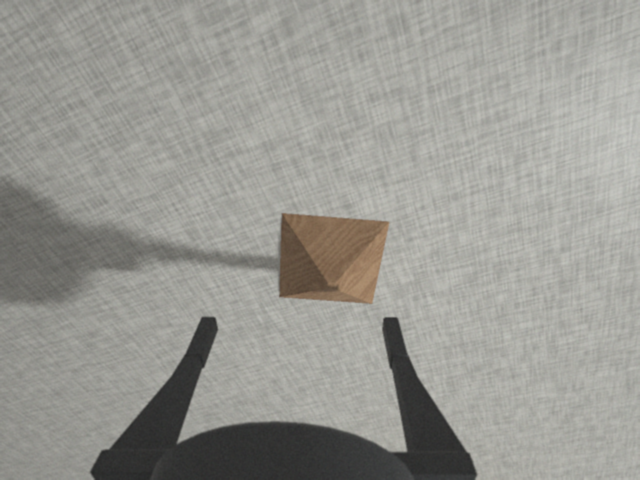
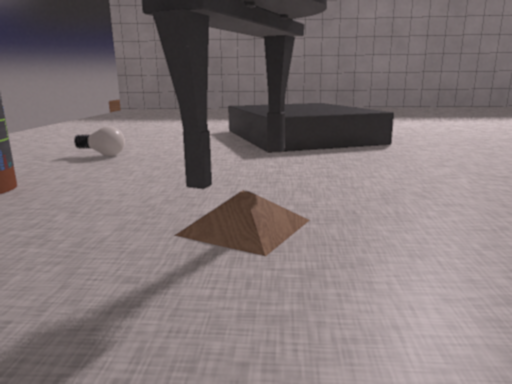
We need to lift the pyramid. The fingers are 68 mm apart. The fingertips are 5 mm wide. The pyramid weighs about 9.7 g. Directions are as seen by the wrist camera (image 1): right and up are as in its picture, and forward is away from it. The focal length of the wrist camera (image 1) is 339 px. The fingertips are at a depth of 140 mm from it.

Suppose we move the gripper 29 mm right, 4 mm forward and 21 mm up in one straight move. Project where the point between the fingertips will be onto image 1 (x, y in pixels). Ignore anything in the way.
[369, 270]

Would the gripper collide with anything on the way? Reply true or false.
false
